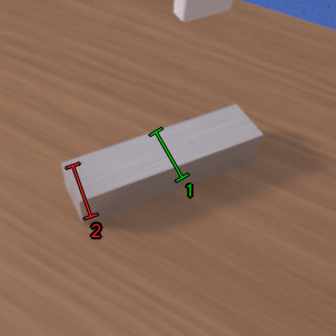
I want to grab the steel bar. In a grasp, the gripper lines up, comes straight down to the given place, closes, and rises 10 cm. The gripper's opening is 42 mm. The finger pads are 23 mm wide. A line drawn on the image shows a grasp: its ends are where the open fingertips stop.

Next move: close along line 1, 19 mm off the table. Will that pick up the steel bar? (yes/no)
yes
